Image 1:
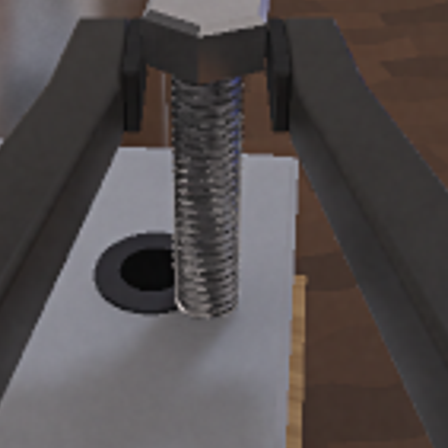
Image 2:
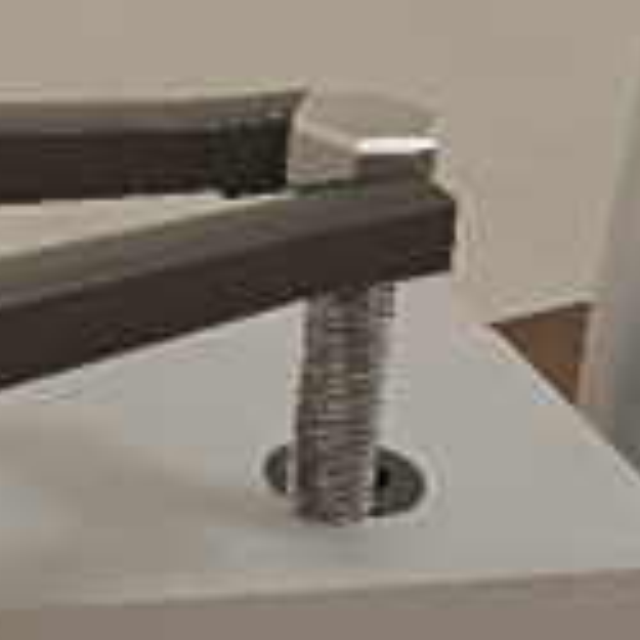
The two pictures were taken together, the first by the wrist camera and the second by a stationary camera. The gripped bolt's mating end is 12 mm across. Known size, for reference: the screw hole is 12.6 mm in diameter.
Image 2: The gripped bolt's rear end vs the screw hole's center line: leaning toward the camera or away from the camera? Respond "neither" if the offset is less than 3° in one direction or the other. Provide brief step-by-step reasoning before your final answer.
Tip at (326, 512)
50 mm back along its center line: (363, 176)
If it were straight, that would be at (363, 176)
The difference has a component of 0.0 px away from the camera
At about 2.77 px/mm, that's 0.0 / 2.77 = 0.0 mm
Its rear end leans asin(0.0 / 50) = 0° that way
=> neither

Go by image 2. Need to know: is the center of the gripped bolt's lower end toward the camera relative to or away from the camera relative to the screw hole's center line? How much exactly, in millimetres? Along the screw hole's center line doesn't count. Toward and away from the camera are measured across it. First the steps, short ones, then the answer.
Image 2: tip at (326, 512), screw hole at (345, 473)
Image 1: tip at (207, 299), screw hole at (153, 269)
Let g be the gap along the axis, d the offset away from image 2's camera, and s the offset to the right in image 2
s ≈ -1.9 mm
In image 2 it looks -5.7 mm out along the axis: 0.9 g + 0.44 d = -5.7
In image 1 it looks 9.6 mm across the axis (right is positive): -0.82 d + 0.58 s = 9.6
Solving: g = 0.0 mm, d = -13.1 mm
=> toward, 13.1 mm

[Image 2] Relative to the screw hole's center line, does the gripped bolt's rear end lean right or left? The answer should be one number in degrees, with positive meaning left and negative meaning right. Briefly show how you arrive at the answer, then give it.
Tip at (326, 512)
50 mm back along its center line: (363, 176)
If it were straight, that would be at (363, 176)
The difference has a component of 0.0 px left
At about 7.75 px/mm, that's 0.0 / 7.75 = 0.0 mm
Its rear end leans asin(0.0 / 50) = 0° that way
=> 0
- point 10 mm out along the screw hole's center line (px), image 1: (151, 225)
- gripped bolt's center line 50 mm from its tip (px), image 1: (207, 50)
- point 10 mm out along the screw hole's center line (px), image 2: (352, 409)
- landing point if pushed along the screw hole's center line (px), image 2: (326, 513)
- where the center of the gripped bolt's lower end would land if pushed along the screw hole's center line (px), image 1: (207, 299)

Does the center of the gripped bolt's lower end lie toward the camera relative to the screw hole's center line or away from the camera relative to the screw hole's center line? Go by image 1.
toward

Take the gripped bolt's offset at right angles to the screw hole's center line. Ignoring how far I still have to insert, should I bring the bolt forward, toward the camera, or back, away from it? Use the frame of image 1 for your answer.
I should bring it back.
